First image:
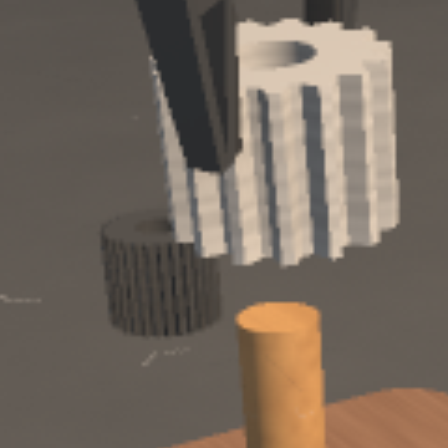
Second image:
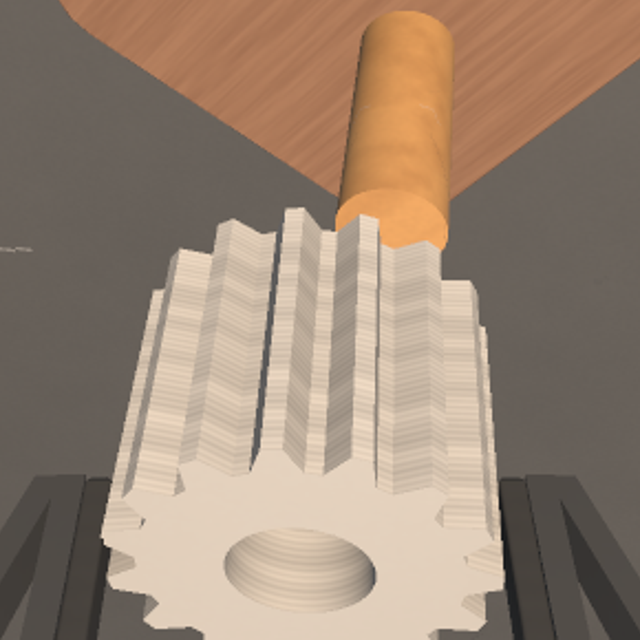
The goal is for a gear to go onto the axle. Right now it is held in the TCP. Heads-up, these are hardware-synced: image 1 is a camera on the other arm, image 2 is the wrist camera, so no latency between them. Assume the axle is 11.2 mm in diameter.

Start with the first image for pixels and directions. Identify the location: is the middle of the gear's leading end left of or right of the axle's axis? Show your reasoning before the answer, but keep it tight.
Leading end at (285, 219), axle at (277, 317)
Gap along the axis ≈ 11.3 mm
Pushed straight on, it lands at (289, 301)
Its miss has a component of 13.1 px right
Scale that way ≈ 7.38 px/mm
Offset = 13.1 / 7.38 = 1.8 mm
=> Right
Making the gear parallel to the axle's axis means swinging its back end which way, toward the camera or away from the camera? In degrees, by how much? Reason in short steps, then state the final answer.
Leading end at (285, 219)
20 mm back along its center line: (272, 67)
If it were straight, that would be at (276, 64)
The difference has a component of 2.4 px toward the camera
At about 1.96 px/mm, that's 2.4 / 1.96 = 1.2 mm
Its back end leans asin(1.2 / 20) = 3° that way, so its leading end points away from the camera
=> 3° away
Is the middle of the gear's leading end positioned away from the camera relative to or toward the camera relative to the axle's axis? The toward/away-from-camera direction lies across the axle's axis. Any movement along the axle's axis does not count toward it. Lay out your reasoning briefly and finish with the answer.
The first image: leading end at (285, 219), axle at (277, 317)
The second image: leading end at (316, 326), axle at (391, 229)
Let g be the gap along the axis, d the offset away from the first image's camera, and s the offset to the right in the first image
s ≈ 1.8 mm
In the first image it looks 12.6 mm out along the axis: 0.93 g + 0.36 d = 12.6
In the second image it looks -5.9 mm across the axis (right is positive): -0.89 d - 0.45 s = -5.9
Solving: g = 11.3 mm, d = 5.7 mm
=> Away
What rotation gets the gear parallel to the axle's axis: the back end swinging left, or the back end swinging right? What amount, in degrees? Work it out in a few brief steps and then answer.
Leading end at (285, 219)
20 mm back along its center line: (272, 67)
If it were straight, that would be at (276, 64)
The difference has a component of 4.0 px left
At about 7.92 px/mm, that's 4.0 / 7.92 = 0.5 mm
Its back end leans asin(0.5 / 20) = 1° that way, so its leading end points right
=> 1° right
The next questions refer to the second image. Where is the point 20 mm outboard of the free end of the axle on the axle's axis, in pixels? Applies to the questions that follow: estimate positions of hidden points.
(374, 416)
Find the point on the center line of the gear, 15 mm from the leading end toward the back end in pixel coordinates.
(305, 486)
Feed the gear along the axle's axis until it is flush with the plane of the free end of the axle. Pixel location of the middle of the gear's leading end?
(331, 229)
